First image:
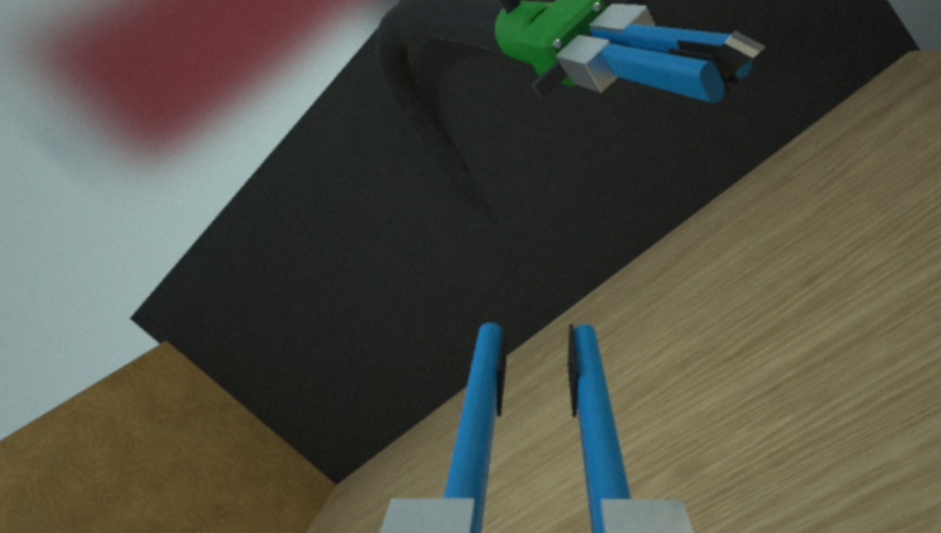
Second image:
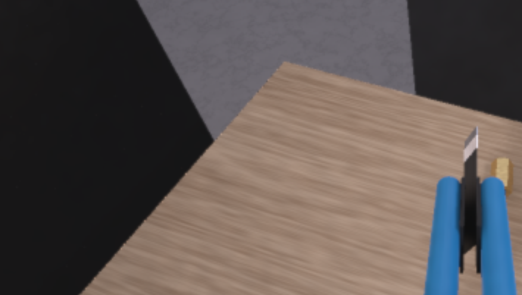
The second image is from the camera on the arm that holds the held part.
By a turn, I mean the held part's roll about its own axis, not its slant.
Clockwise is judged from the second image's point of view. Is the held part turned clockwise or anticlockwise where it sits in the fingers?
Clockwise
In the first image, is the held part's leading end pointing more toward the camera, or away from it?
Toward
